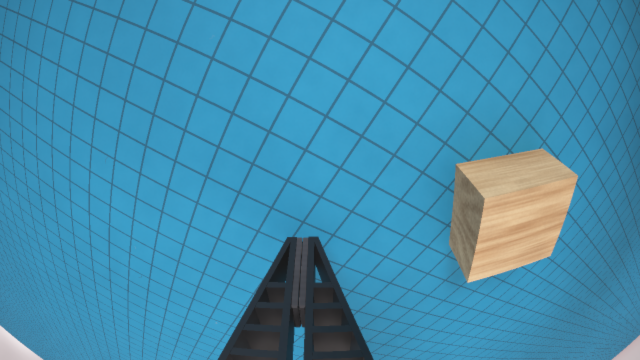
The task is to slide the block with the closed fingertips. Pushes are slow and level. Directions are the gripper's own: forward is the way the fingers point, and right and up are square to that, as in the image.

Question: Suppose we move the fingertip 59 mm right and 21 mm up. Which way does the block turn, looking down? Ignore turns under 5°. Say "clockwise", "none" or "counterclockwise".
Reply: clockwise
